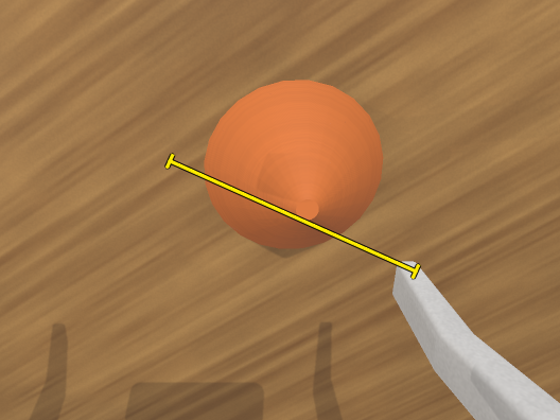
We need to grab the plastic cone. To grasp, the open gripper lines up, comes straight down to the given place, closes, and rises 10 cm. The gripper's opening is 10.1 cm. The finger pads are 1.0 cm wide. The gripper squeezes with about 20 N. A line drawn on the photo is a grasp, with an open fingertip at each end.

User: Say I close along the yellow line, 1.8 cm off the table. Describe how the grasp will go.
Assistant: It slips out of the fingers as they lift.
